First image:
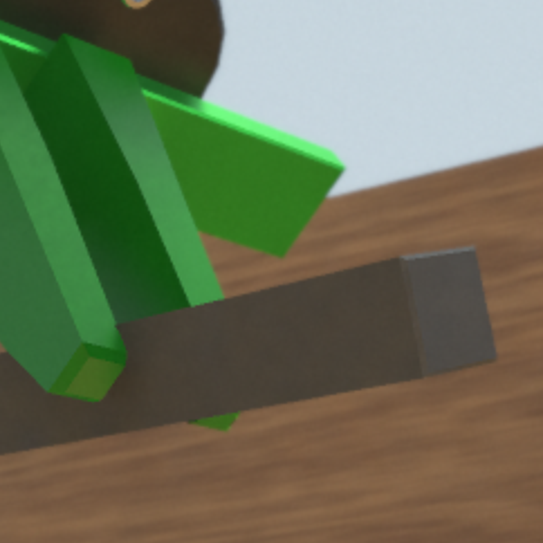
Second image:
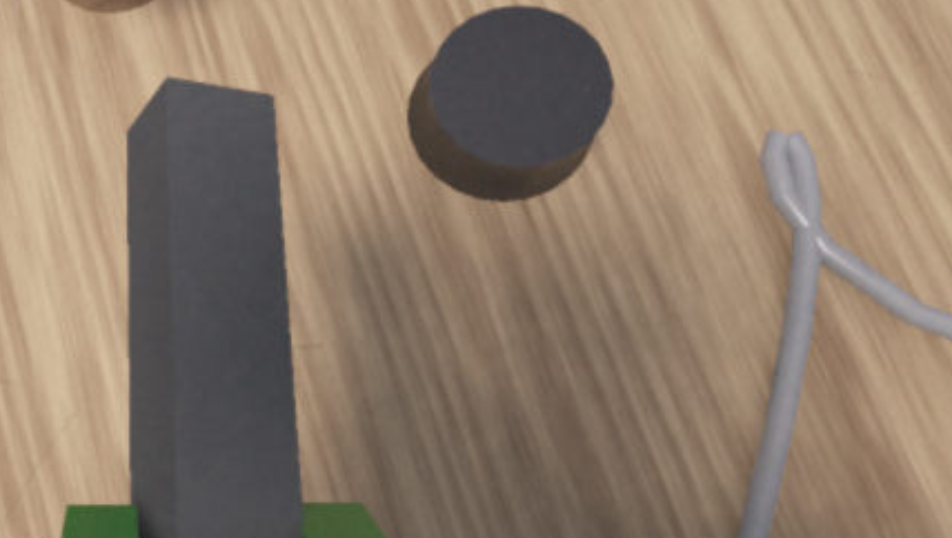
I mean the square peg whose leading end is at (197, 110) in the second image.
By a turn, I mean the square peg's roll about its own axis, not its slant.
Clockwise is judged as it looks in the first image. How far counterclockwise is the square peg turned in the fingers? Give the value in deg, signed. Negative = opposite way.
+18
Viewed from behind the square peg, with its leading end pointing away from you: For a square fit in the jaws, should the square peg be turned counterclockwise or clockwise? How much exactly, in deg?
Counterclockwise, 18°
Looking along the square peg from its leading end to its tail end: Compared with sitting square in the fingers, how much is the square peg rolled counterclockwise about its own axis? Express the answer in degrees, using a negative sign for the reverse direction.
+18
